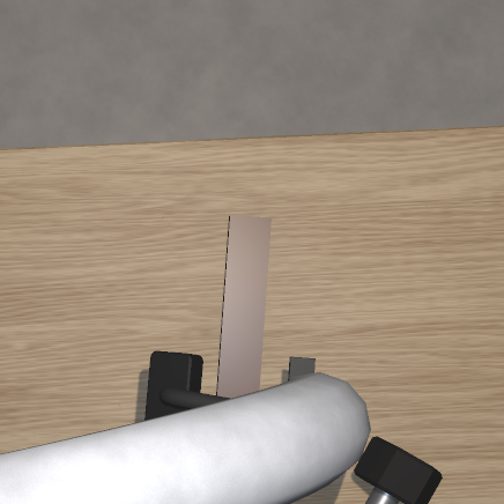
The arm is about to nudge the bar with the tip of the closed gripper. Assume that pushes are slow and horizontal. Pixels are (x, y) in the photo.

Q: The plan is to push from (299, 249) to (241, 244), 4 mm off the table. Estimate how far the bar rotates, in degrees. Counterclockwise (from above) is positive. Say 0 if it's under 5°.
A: 14

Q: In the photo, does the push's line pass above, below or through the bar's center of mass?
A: Above it

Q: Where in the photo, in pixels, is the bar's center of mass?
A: (243, 318)
